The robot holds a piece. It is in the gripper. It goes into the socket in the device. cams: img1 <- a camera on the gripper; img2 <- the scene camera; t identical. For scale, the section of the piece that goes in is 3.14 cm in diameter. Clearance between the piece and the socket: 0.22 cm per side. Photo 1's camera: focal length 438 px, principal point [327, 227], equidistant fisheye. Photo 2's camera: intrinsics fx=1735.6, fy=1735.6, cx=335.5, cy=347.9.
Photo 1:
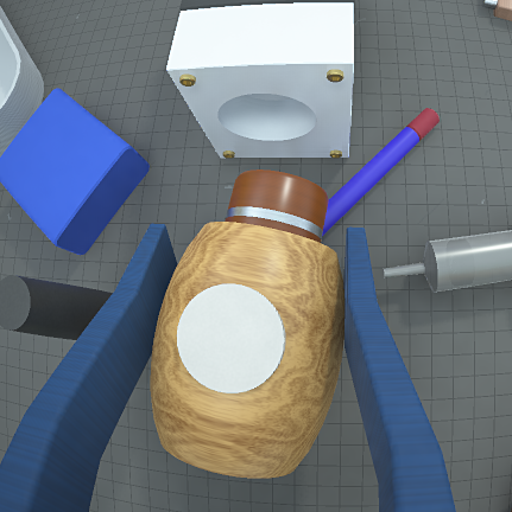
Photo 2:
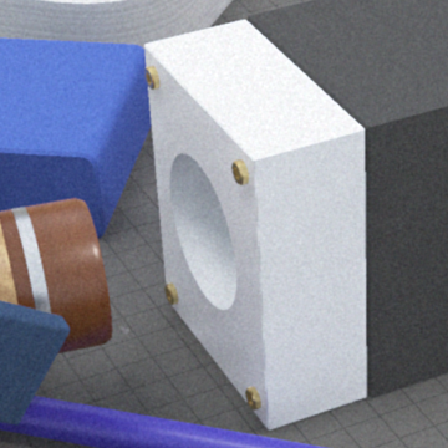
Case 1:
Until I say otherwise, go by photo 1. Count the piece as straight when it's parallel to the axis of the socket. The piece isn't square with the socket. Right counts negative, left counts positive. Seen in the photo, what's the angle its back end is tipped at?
9.4°
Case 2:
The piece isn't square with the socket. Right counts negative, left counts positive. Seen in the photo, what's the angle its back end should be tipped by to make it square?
-9.4°
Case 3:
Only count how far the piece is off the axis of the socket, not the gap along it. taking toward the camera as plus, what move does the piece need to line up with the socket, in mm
-5 mm
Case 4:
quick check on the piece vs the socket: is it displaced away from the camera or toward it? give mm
toward the camera, 5 mm
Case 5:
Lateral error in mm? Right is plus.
7 mm
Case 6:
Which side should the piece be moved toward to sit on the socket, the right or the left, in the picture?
left
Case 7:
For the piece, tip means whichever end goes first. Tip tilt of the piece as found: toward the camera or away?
As found, the tip is tilted 1.6° toward the camera.
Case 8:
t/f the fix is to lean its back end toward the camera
true
